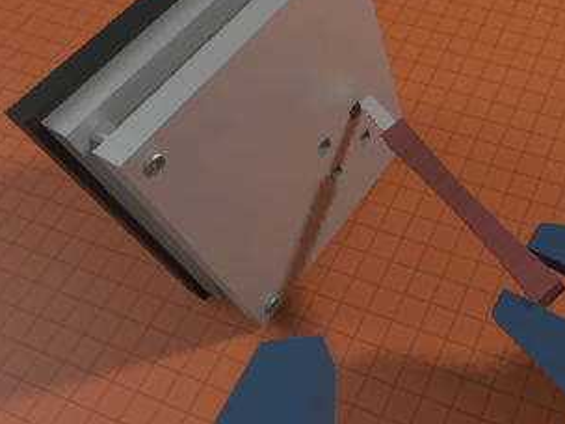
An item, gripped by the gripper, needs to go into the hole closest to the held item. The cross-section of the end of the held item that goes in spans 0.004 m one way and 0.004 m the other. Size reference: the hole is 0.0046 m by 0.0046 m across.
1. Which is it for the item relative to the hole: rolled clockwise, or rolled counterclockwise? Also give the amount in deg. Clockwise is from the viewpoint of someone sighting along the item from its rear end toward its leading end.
Can't tell exactly from this view: somewhere between 17° clockwise and 43° counterclockwise. A closer look or another angle would help.
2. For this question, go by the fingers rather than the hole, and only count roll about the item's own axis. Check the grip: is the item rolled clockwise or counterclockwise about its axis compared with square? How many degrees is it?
Hard to tell from this view: probably between 9° clockwise and 51° counterclockwise. A closer look or another angle would help.
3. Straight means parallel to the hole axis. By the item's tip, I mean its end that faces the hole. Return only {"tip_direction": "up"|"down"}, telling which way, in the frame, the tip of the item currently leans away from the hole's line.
{"tip_direction": "up"}
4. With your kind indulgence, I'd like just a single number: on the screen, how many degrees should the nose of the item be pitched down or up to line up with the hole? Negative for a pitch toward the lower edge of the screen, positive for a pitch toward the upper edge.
-17°
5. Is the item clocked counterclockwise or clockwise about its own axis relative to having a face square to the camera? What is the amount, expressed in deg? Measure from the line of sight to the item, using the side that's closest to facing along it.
Hard to tell from this view: probably between 28° clockwise and 32° counterclockwise. I'd look again from closer, or from another side.
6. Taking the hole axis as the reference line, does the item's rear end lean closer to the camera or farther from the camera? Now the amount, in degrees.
14° closer
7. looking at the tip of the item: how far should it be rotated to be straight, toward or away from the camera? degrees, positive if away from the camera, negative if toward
-14°
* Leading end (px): (367, 102)
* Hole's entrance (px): (355, 110)
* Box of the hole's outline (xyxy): [348, 100, 361, 121]
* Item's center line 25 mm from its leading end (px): (416, 154)
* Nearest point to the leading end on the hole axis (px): (361, 113)
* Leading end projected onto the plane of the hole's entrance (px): (360, 99)
